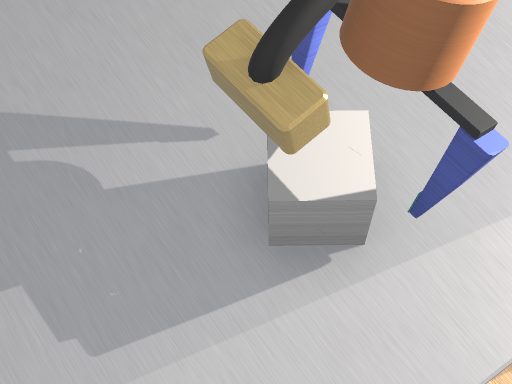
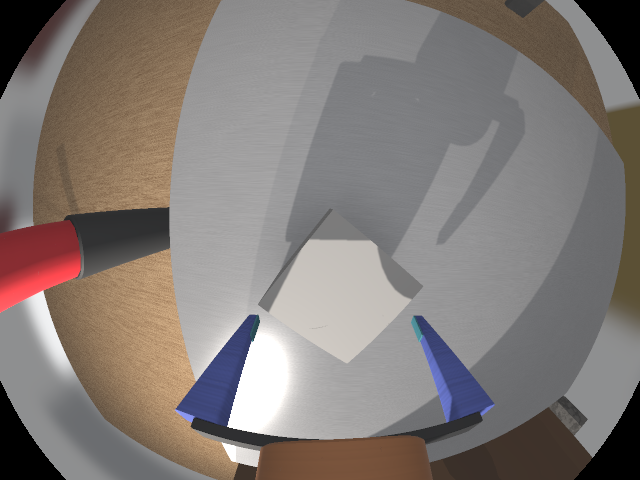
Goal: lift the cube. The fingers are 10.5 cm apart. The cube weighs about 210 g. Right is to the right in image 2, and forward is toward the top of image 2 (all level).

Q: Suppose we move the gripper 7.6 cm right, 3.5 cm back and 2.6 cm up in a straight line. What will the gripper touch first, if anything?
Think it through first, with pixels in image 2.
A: Path of the gripper's tip: (337, 321) to (444, 372)
Height above the table: 3.4 cm to 5.9 cm
Nothing is in the way.
Answer: Nothing
